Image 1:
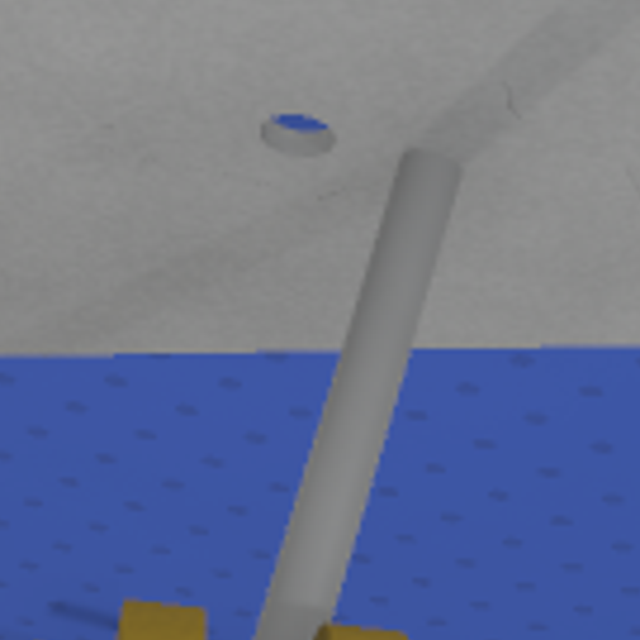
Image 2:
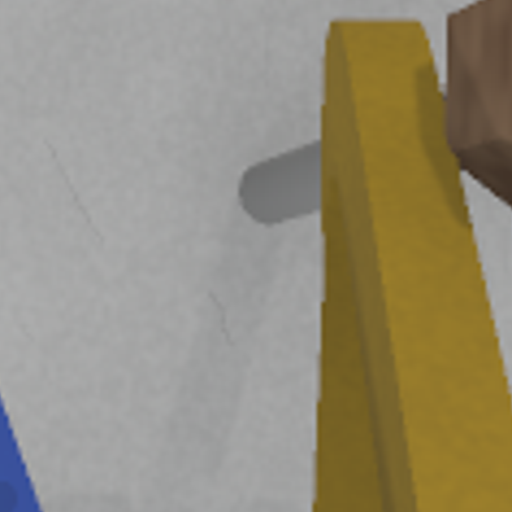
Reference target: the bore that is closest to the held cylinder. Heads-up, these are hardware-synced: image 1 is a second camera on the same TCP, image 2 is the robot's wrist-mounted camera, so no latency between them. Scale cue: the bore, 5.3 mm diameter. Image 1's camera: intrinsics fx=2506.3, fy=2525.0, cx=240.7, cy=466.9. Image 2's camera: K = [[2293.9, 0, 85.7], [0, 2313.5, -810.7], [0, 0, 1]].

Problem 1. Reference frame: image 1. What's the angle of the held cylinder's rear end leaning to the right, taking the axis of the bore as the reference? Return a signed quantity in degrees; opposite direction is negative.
-9
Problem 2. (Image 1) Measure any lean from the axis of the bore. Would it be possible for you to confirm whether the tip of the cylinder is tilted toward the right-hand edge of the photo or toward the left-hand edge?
It is tilted toward the right-hand edge.
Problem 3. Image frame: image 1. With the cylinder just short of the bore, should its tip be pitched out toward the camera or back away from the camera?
Back away from the camera
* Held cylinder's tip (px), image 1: (431, 166)
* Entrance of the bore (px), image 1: (297, 136)
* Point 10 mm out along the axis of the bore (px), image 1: (278, 262)
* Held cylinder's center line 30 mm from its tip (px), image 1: (310, 568)
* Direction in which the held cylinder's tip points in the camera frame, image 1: [0.29, -0.90, 0.32]
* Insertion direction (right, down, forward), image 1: [0.14, -0.90, 0.42]
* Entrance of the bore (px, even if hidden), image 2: (386, 189)
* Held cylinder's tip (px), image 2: (267, 192)
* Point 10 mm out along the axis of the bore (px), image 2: (410, 194)
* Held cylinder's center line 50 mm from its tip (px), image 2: (492, 119)
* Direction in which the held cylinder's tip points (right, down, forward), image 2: [-0.19, 0.46, 0.87]
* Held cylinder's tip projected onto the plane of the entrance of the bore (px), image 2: (266, 192)
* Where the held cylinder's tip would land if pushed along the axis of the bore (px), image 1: (432, 159)
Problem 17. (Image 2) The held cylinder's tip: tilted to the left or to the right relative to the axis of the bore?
Left
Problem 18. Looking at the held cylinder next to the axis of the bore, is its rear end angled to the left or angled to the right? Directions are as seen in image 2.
Right
